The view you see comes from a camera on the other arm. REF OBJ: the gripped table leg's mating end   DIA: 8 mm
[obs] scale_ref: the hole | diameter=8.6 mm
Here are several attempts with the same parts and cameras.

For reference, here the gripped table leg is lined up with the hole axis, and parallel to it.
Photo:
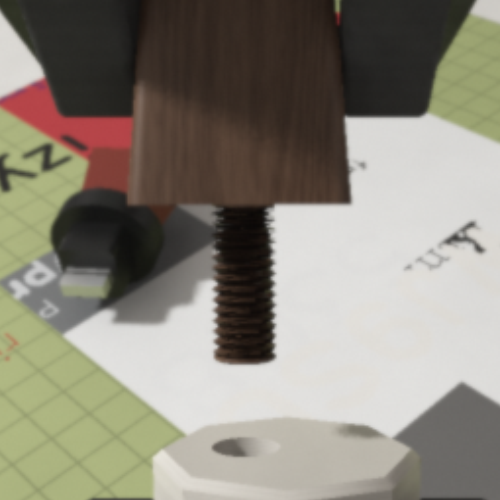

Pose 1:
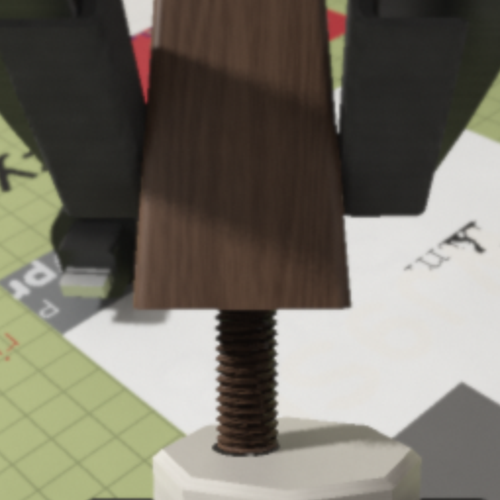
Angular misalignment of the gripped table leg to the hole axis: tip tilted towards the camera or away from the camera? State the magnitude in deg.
0°
